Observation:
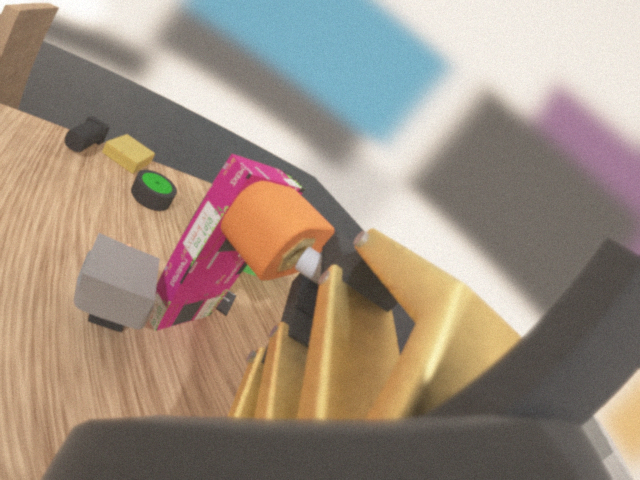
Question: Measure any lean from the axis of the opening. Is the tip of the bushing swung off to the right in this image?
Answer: No.
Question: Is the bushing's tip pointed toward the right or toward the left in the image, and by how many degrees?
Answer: Toward the left, 14°
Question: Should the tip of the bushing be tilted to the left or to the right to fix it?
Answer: The tip should be tilted to the right.
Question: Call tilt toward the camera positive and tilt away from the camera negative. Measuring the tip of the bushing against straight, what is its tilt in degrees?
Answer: +8°
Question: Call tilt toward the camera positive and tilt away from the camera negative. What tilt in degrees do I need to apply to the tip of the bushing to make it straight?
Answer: -8°
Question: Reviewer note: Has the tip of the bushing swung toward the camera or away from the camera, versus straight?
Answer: The tip has swung 8° toward the camera.
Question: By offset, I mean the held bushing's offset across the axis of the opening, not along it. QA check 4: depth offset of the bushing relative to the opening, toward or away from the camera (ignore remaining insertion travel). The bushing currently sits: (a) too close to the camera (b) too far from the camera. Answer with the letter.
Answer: b
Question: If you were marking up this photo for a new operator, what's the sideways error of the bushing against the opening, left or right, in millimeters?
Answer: Right, 0.9 mm
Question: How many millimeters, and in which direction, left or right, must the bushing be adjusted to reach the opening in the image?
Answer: 0.9 mm, left
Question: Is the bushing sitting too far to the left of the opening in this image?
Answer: No
